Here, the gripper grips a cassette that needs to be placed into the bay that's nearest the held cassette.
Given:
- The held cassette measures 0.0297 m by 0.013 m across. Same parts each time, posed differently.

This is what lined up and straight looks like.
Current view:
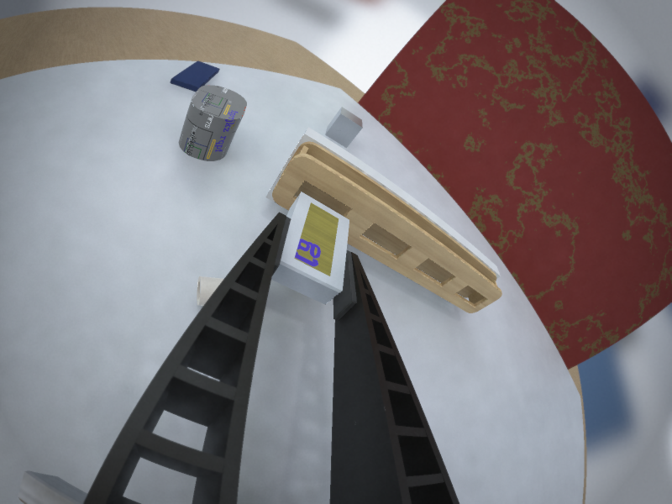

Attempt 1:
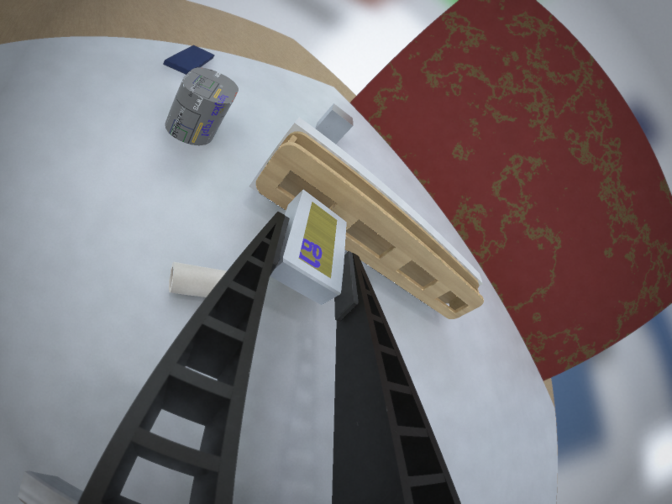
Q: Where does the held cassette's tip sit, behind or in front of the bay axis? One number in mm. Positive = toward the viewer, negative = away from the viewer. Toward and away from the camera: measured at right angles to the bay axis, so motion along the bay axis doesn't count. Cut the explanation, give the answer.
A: -4.3

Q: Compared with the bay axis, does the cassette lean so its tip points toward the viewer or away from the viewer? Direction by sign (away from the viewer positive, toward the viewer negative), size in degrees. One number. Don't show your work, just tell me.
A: -1
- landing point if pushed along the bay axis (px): (319, 206)
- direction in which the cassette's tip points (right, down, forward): [0.07, -0.71, 0.70]

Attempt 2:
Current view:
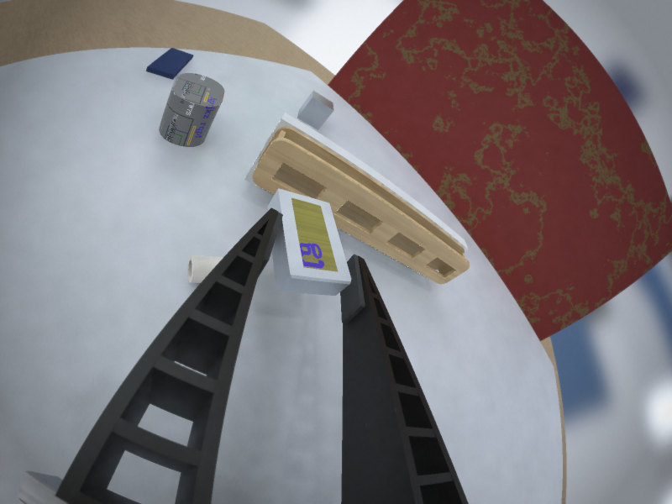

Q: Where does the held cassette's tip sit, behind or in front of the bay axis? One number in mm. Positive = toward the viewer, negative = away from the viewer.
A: 5.1

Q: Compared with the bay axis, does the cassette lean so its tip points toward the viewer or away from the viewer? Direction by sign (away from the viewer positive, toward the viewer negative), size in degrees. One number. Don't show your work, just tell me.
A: -6
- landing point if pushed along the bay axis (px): (303, 177)
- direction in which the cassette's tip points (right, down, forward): [-0.22, -0.82, 0.52]

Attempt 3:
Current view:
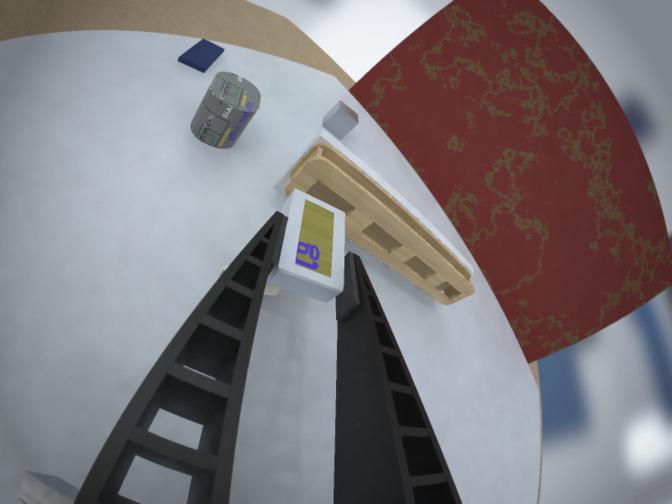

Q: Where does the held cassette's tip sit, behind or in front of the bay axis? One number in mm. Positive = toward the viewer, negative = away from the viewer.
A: 12.0

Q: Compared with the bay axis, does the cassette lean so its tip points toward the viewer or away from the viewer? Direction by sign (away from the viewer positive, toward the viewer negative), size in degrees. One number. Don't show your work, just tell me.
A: -3
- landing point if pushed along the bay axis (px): (319, 183)
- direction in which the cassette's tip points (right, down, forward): [0.03, -0.79, 0.62]

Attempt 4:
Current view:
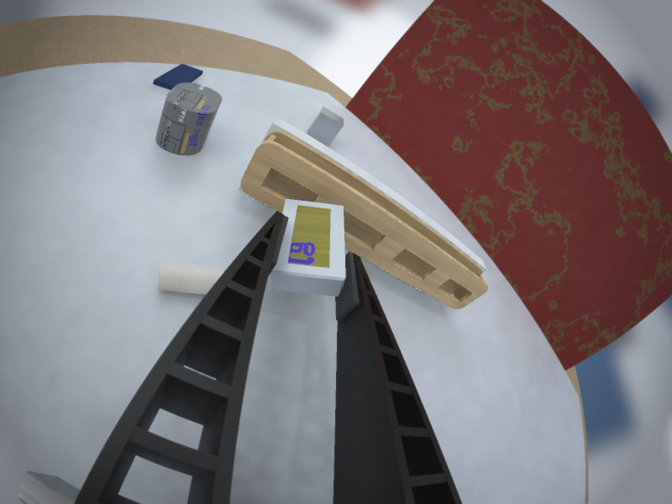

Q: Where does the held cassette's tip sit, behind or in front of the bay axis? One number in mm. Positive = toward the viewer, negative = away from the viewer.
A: -1.7

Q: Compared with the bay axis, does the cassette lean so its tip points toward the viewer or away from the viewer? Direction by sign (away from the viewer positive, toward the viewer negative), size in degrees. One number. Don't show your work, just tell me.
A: -2
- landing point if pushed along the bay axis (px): (315, 202)
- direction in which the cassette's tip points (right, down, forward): [0.00, -0.72, 0.69]

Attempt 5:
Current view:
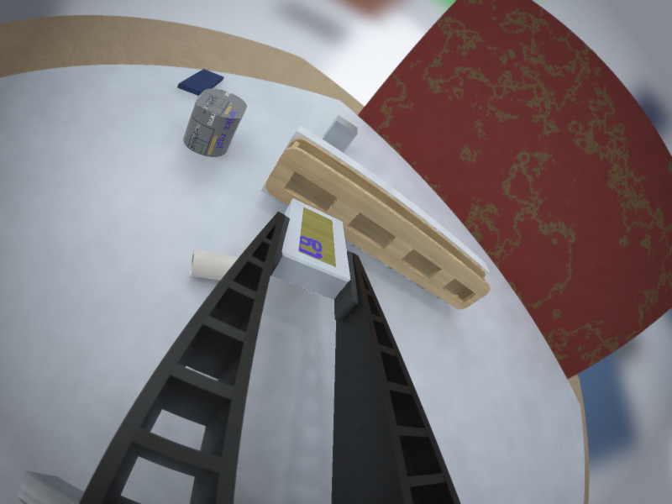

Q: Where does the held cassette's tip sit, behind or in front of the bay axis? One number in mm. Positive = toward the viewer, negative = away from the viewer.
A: -1.0

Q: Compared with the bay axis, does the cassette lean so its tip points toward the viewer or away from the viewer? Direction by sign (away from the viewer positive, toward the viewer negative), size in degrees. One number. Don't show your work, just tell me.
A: 8
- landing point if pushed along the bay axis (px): (319, 198)
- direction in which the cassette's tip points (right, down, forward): [-0.05, -0.59, 0.81]

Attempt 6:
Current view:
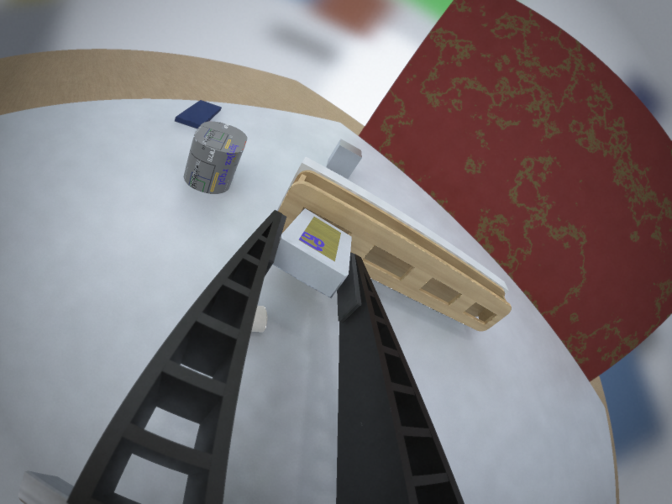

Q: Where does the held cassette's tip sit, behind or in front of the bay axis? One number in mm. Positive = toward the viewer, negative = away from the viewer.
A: 2.1

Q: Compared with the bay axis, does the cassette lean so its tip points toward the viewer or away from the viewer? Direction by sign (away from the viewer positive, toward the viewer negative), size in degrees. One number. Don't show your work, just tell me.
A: 16
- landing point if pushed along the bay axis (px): (323, 226)
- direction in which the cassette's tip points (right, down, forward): [0.08, -0.36, 0.93]

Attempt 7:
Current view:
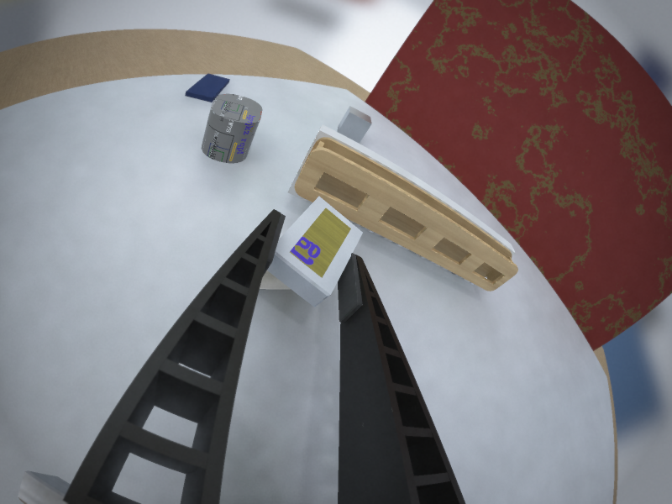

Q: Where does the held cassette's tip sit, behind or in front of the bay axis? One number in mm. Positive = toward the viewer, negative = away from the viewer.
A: -2.0

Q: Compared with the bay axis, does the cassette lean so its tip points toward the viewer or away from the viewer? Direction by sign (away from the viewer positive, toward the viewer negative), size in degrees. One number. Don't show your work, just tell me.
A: 5
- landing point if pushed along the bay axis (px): (339, 194)
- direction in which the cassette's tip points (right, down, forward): [0.35, -0.58, 0.74]
